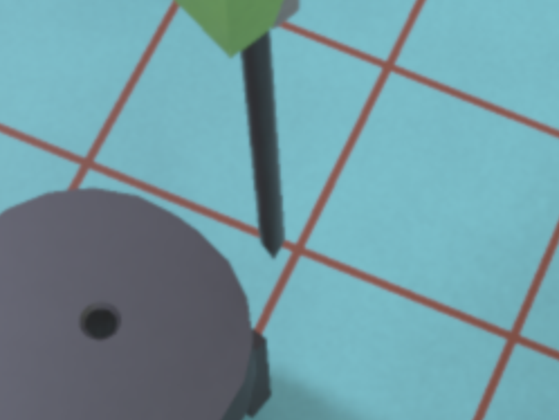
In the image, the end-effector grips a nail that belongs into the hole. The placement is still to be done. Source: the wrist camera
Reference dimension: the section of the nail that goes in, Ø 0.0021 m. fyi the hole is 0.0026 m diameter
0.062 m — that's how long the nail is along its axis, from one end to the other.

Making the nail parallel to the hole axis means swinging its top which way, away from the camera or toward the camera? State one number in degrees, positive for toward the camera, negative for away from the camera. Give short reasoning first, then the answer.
Leading end at (273, 257)
20 mm back along its center line: (262, 120)
If it were straight, that would be at (266, 134)
The difference has a component of 13.9 px away from the camera
At about 12.38 px/mm, that's 13.9 / 12.38 = 1.1 mm
Its top leans asin(1.1 / 20) = 3° that way, so its leading end points toward the camera
Answer: +3
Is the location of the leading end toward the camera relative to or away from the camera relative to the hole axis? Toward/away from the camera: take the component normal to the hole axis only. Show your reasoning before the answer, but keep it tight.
Leading end at (273, 257), hole at (100, 320)
Gap along the axis ≈ 0.2 mm
Pushed straight in, it lands at (273, 258)
Its miss has a component of 31.9 px away from the camera
Scale that way ≈ 10.96 px/mm
Offset = 31.9 / 10.96 = 2.9 mm
Answer: Away
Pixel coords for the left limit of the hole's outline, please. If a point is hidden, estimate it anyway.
(84, 323)
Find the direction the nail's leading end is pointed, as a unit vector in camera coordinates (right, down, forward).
[-0.05, 0.36, 0.93]
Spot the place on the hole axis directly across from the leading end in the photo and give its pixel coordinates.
(100, 320)
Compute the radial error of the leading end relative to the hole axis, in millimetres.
15.4 mm
